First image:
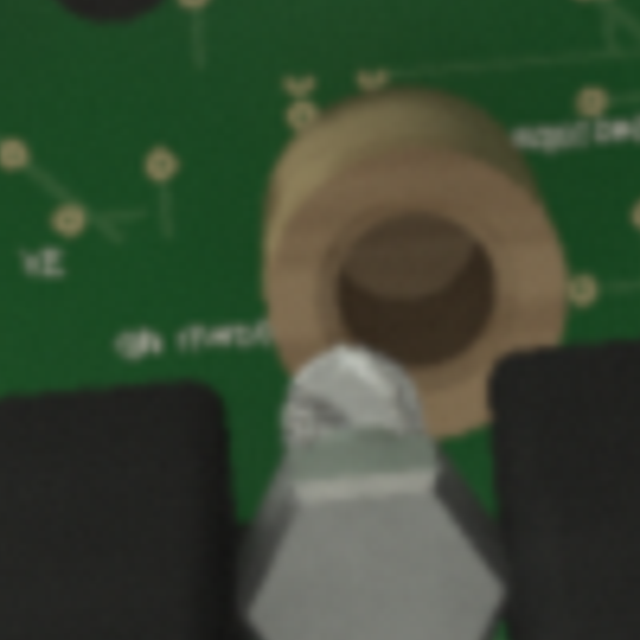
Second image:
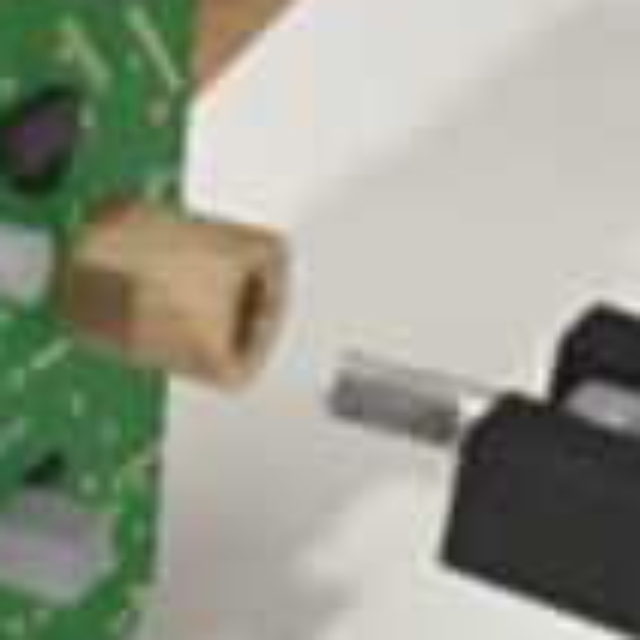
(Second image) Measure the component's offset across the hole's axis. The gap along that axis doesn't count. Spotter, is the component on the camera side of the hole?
Yes
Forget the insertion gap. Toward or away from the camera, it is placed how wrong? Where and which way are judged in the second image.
Too much toward the camera
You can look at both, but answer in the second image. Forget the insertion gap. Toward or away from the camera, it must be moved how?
Away from the camera
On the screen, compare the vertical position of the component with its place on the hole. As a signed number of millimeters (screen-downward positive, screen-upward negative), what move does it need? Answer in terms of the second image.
-3.9 mm
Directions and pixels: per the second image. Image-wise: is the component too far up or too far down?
Too far down
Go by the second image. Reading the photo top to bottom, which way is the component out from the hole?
Toward the bottom
